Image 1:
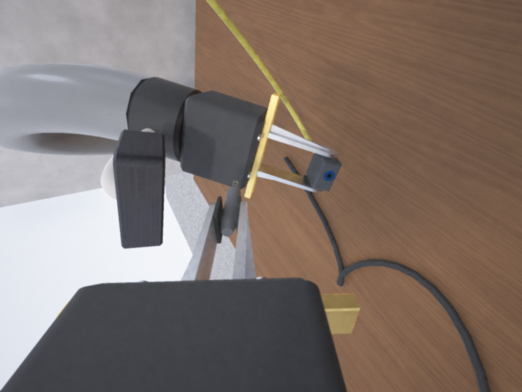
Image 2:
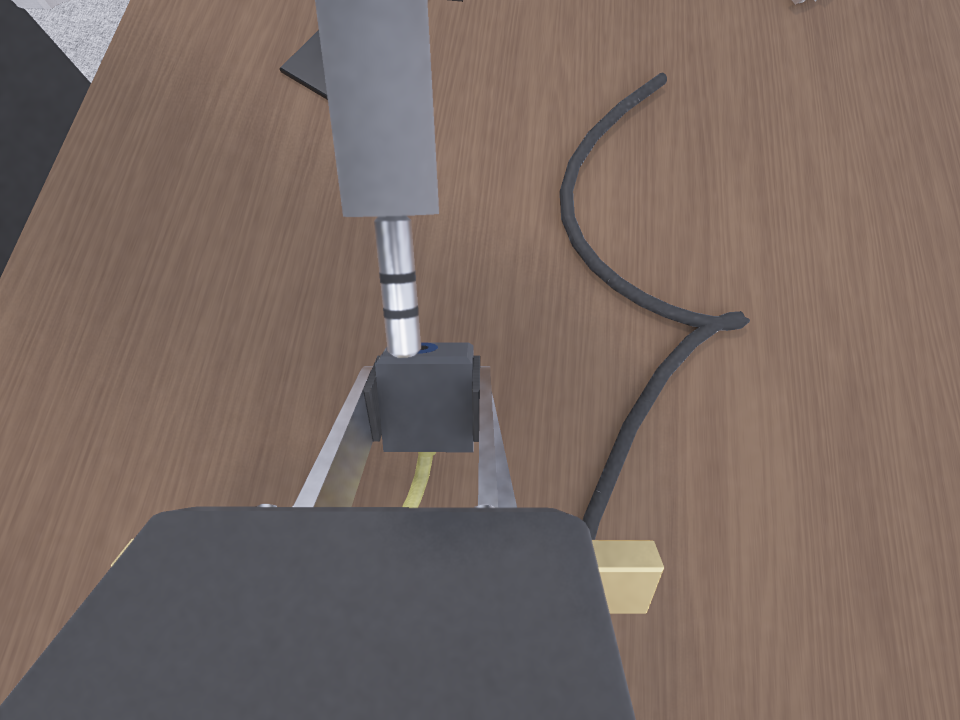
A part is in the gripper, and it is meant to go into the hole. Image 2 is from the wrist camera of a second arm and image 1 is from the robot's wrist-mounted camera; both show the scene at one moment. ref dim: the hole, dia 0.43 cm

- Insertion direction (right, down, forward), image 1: [-0.02, -0.53, 0.85]
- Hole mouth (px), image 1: [329, 175]

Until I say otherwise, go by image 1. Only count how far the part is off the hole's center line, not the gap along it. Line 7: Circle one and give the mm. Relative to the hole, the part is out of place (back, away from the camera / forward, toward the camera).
Forward, toward the camera, 27.6 mm
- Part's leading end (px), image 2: [404, 353]
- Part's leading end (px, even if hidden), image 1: [235, 182]
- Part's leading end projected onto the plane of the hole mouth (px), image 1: [238, 166]
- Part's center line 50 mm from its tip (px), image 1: [228, 228]

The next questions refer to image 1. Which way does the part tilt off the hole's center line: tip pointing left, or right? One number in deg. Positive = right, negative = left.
0
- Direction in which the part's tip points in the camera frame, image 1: [-0.02, -0.51, 0.86]
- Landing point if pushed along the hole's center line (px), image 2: [418, 542]

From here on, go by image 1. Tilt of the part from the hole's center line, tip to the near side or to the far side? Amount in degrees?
Far side, 1°

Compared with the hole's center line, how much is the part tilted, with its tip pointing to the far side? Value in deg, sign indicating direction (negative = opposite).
1
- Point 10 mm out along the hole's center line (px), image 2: [419, 315]
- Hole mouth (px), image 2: [421, 347]
